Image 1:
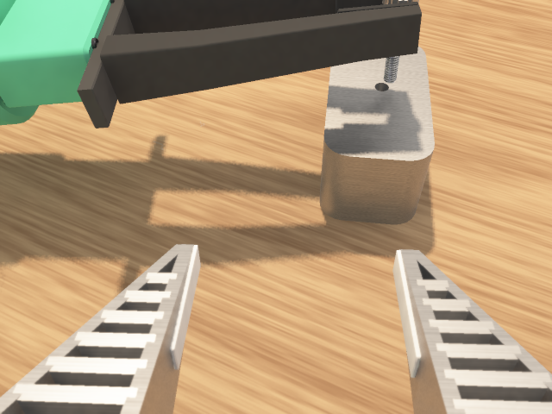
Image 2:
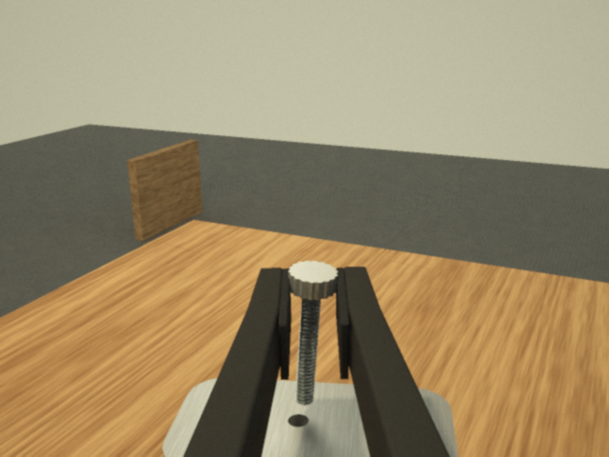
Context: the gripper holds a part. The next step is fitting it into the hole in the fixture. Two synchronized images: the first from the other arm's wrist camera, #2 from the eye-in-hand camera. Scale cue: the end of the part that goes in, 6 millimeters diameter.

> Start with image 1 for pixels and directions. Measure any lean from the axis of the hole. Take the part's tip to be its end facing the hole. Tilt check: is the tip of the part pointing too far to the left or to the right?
right
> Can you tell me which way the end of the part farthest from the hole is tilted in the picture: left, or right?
Left
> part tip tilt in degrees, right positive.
2
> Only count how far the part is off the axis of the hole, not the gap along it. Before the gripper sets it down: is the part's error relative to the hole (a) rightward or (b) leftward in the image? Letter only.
a
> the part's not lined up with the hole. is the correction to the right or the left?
to the left
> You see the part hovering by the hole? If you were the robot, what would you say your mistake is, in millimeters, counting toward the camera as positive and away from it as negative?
+1 mm
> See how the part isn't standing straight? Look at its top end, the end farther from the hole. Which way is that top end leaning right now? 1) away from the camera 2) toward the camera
2
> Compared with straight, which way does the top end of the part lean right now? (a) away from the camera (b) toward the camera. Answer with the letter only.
b
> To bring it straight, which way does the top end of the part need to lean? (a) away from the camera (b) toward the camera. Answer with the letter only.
a
